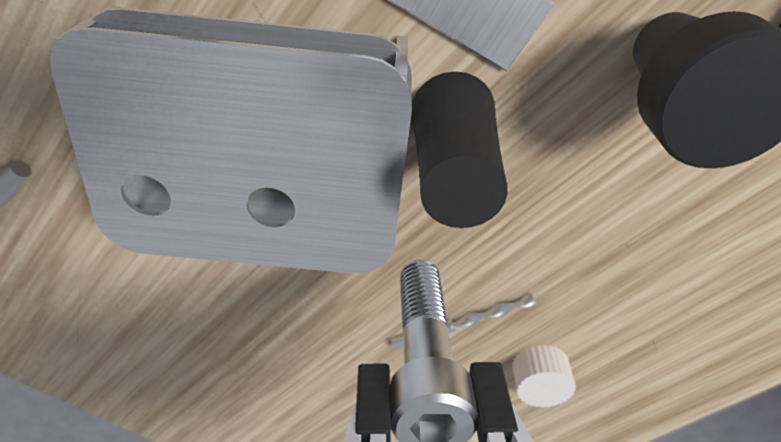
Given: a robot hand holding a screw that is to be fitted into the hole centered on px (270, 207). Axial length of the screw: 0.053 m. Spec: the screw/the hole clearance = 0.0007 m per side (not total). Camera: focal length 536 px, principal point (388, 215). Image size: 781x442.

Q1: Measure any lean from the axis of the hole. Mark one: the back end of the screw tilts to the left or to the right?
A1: right

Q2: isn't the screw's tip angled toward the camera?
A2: no

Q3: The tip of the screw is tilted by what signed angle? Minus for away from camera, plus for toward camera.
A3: -6°

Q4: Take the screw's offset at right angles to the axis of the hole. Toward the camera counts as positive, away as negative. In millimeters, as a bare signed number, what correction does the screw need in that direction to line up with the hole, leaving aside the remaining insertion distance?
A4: 14

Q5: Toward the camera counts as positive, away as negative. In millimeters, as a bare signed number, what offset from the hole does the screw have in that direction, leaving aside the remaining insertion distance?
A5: -14

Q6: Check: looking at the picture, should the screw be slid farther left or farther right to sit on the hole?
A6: Farther left

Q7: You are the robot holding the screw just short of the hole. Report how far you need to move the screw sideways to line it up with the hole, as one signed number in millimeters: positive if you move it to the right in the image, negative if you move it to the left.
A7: -45 mm
